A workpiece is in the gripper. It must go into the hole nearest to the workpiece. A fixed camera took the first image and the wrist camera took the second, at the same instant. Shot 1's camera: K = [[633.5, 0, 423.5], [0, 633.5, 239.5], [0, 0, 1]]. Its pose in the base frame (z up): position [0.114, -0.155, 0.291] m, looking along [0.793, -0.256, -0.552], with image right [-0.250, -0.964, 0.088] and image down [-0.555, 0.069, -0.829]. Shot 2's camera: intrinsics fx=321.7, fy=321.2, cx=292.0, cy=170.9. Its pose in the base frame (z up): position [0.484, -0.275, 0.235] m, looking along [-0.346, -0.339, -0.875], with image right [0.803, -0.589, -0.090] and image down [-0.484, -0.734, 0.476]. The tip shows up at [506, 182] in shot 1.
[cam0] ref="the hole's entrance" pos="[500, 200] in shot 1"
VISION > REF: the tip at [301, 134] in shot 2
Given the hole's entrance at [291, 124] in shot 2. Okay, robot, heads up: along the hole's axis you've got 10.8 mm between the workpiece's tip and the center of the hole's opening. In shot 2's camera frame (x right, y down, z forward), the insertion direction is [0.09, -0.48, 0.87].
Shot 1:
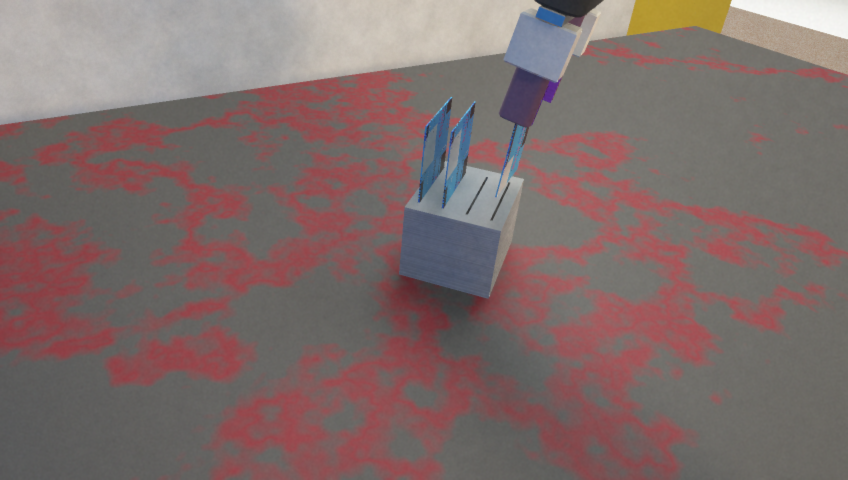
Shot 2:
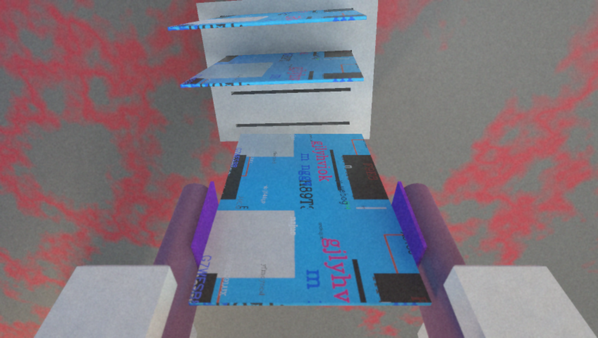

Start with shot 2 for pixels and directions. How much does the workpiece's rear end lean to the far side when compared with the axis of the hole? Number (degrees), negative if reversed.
3

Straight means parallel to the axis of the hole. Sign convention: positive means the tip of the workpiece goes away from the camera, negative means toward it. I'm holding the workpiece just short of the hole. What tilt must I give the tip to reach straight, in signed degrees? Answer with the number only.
3

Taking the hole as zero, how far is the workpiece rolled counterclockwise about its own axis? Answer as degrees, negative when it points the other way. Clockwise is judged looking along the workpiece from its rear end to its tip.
-3

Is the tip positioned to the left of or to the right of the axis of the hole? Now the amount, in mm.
right, 5.3 mm

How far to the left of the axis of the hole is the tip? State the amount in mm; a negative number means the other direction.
-5.3

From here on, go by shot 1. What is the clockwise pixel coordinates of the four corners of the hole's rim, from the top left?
[508, 182], [510, 183], [492, 220], [490, 219]

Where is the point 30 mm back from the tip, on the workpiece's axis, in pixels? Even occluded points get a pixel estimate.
[518, 139]

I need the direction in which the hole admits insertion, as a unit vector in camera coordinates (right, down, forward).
[-0.09, 0.83, 0.55]

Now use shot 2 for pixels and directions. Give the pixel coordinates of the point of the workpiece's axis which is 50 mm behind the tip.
[304, 203]

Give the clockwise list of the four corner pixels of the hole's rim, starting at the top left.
[237, 124], [348, 121], [347, 124], [237, 126]

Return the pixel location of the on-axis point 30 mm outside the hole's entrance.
[284, 150]

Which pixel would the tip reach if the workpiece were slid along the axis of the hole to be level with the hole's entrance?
[302, 125]

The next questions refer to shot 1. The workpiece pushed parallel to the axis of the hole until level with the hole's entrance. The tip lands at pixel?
[504, 197]

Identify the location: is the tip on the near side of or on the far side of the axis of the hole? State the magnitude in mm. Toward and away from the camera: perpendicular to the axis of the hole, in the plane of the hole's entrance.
far side, 5.0 mm

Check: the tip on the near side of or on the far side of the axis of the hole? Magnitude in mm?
far side, 5.0 mm

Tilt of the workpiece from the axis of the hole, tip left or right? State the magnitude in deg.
left, 5°

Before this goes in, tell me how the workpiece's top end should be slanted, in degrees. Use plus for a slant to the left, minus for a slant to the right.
+5°
